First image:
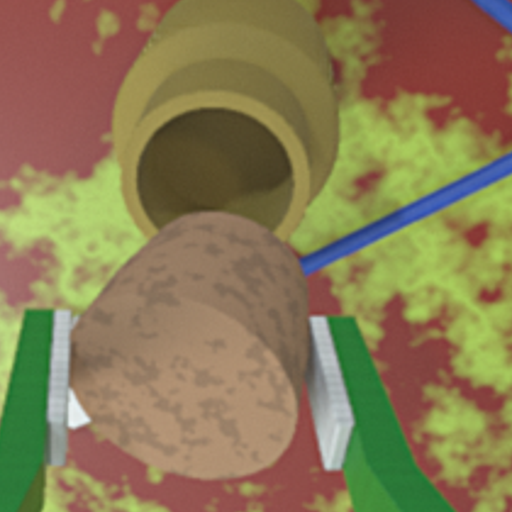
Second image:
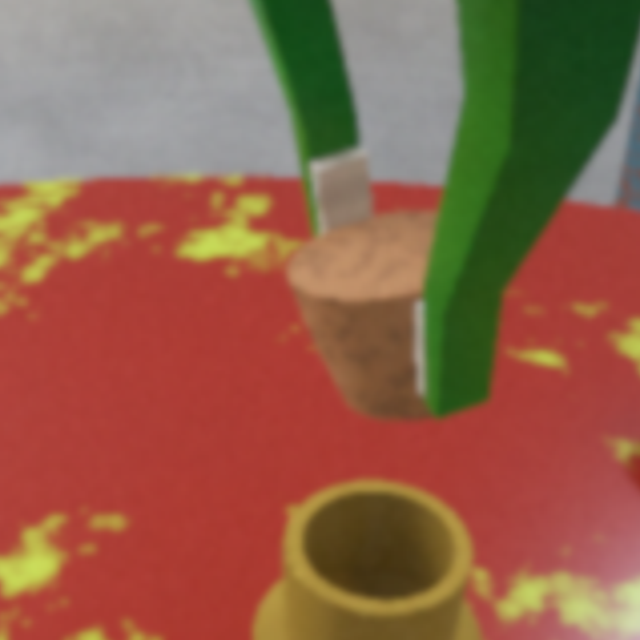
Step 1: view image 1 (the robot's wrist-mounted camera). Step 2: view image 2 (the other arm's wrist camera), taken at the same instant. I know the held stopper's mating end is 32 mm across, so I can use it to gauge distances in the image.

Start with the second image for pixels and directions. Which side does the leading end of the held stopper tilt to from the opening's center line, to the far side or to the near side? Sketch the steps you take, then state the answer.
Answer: If it were straight, the held stopper would be seen about 54° from end-on
It's seen about 59° from end-on
Its tail end leans 59 - 54 = 5° to the far side, so its leading end points to the near side
=> near side
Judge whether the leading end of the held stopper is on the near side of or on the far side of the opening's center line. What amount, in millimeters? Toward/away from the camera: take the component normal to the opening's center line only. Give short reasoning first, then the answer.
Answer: The second image: leading end at (417, 378), opening at (379, 542)
The first image: leading end at (225, 282), opening at (214, 183)
Let g be the gap along the axis, d the offset away from the second image's camera, and s the offset to the right in the second image
s ≈ 3.8 mm
In the second image it looks 30.1 mm out along the axis: 0.7 g + 0.71 d - 0.01 s = 30.1
In the first image it looks 4.9 mm across the axis (right is positive): -0.91 d + 0.42 s = 4.9
Solving: g = 46.7 mm, d = -3.6 mm
=> 3.6 mm to the near side
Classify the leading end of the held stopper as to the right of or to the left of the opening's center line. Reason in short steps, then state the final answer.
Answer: Leading end at (417, 378), opening at (379, 542)
Gap along the axis ≈ 46.5 mm
Pushed straight in, it lands at (395, 557)
Its miss has a component of 18.3 px right
Scale that way ≈ 4.78 px/mm
Offset = 18.3 / 4.78 = 3.8 mm
=> right
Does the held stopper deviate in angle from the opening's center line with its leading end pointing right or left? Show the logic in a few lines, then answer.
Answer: Leading end at (417, 378)
20 mm back along its center line: (395, 280)
If it were straight, that would be at (427, 284)
The difference has a component of 32.1 px left
At about 6.15 px/mm, that's 32.1 / 6.15 = 5.2 mm
Its tail end leans asin(5.2 / 20) = 15° that way, so its leading end points right
=> right
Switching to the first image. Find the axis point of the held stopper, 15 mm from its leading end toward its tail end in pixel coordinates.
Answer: (198, 342)
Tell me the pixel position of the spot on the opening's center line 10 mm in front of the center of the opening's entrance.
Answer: (210, 201)
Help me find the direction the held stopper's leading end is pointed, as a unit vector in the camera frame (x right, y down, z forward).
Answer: [0.33, -0.51, 0.79]
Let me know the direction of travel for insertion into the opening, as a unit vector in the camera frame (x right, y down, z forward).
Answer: [0.14, -0.36, 0.92]
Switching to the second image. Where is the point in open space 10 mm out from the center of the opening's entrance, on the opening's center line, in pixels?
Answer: (382, 508)
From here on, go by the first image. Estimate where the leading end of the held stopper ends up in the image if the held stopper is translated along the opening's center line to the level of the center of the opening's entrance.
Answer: (239, 179)
